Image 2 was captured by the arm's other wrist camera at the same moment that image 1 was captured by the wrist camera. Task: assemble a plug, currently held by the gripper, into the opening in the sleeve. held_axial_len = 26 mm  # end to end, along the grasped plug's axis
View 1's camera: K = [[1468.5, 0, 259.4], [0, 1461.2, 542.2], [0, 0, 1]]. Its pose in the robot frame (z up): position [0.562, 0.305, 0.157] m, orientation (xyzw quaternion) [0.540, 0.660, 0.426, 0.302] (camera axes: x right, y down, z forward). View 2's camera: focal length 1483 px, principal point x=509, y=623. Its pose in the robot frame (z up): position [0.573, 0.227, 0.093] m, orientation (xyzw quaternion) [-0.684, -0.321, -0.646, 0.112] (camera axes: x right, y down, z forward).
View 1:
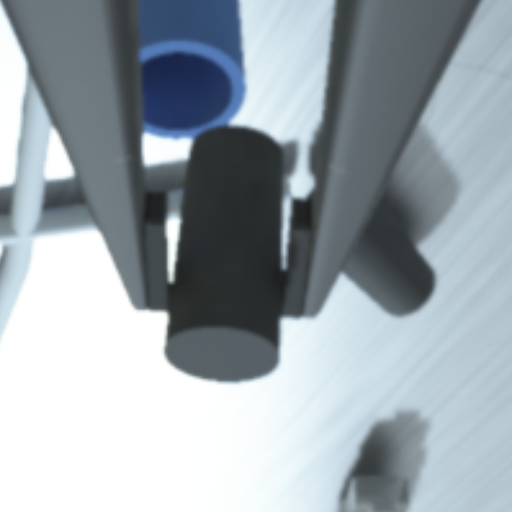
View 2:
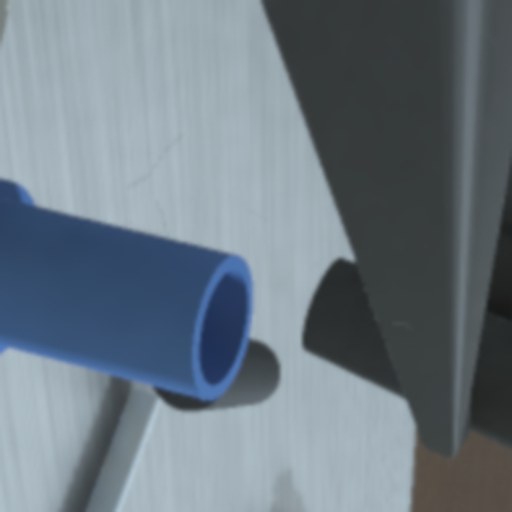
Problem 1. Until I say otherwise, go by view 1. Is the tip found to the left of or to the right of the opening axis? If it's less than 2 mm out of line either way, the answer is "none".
Right
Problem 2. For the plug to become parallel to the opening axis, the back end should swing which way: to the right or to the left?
Right
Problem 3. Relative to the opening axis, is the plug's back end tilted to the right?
No
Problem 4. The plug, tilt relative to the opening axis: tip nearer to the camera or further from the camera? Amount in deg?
Nearer, 6°
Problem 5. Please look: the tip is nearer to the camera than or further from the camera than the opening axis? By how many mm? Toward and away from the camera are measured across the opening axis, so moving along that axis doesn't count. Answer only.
Further, 1 mm
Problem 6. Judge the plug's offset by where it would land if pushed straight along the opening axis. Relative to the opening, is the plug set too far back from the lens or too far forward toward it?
Too far back from the lens, 1 mm.
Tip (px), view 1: x=236, y=154
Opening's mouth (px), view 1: x=178, y=92
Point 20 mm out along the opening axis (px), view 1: x=185, y=228
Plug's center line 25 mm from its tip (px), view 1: x=222, y=348
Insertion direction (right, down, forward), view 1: [-0.06, -0.89, 0.46]
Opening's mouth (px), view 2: x=224, y=328
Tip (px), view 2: x=324, y=304
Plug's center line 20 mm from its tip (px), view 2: x=491, y=376
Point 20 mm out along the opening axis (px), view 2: x=399, y=372
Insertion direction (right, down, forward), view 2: [-0.95, -0.26, 0.14]
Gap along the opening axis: 9 mm
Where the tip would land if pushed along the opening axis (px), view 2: x=245, y=285
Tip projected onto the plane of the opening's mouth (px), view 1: x=232, y=93
